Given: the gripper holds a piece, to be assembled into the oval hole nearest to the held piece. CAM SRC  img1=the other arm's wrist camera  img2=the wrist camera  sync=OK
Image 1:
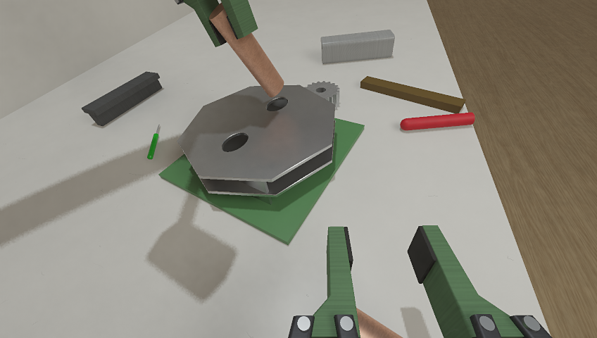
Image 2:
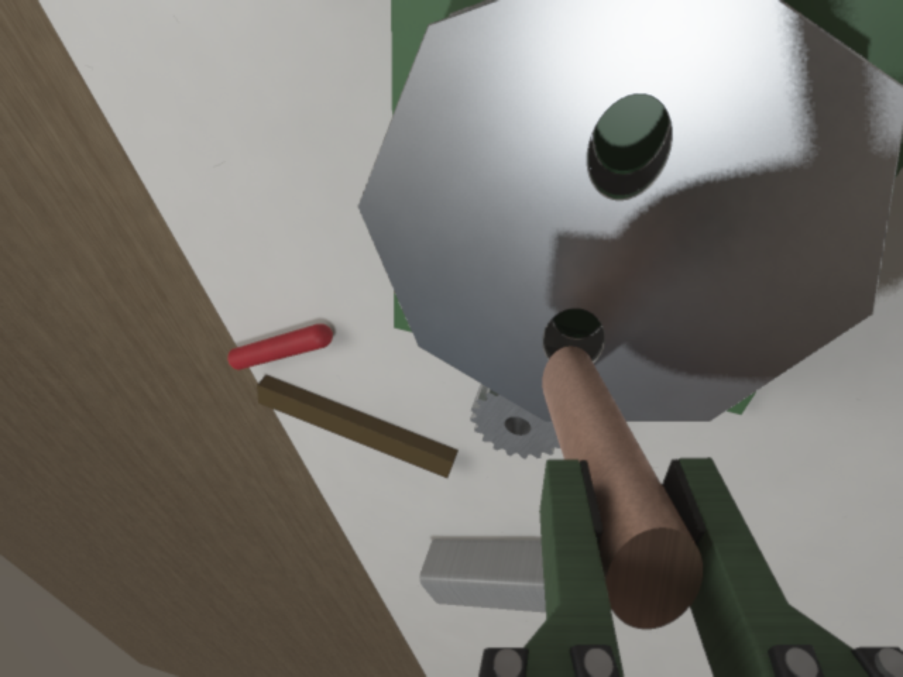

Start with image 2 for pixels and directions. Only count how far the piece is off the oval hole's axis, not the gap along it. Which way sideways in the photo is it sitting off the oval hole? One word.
right
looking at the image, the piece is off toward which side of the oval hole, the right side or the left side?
the right side
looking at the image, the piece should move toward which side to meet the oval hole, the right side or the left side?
the left side
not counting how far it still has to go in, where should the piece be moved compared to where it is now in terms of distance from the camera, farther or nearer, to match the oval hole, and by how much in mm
nearer, 5.3 mm
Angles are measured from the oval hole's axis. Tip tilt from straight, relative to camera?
18° away from the camera.
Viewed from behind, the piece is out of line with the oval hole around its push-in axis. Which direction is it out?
Counterclockwise
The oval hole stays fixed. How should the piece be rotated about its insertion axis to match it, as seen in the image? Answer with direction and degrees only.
clockwise 9 degrees
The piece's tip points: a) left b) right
a
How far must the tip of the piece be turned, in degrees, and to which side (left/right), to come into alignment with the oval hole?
15 degrees, right
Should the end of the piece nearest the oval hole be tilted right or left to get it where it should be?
right
